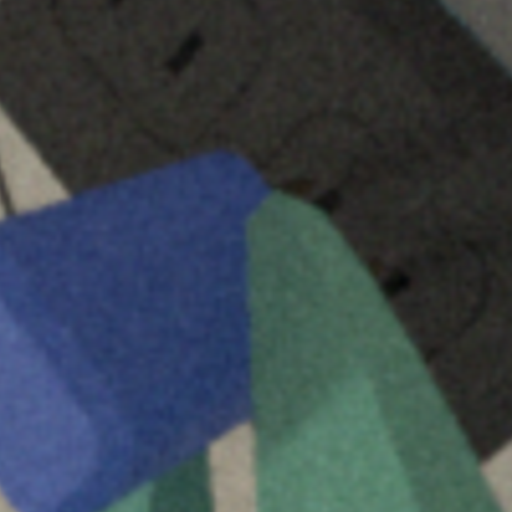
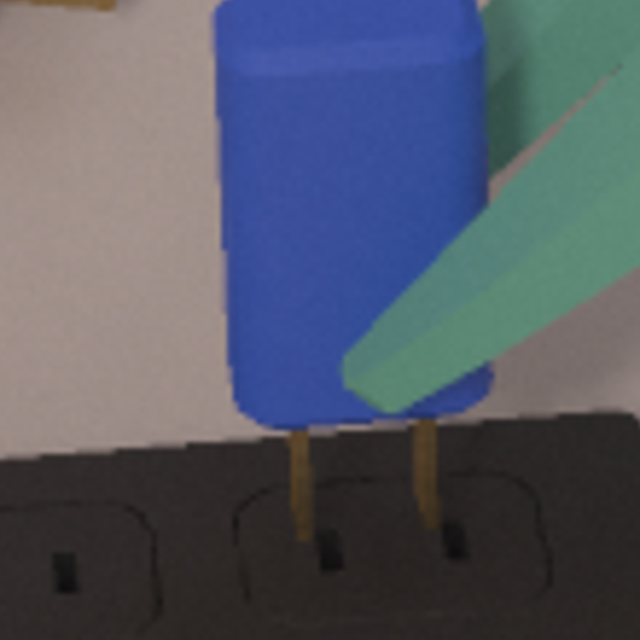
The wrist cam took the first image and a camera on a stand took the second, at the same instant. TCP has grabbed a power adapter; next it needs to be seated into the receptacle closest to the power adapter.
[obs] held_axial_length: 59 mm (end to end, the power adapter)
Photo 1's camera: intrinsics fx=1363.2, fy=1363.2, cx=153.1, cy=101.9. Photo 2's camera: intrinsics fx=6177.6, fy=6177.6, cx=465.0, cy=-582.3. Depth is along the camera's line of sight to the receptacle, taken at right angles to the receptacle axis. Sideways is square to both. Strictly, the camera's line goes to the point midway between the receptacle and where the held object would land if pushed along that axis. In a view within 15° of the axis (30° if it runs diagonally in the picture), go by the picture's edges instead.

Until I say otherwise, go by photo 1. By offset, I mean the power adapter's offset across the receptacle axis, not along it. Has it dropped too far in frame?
No
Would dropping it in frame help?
Yes
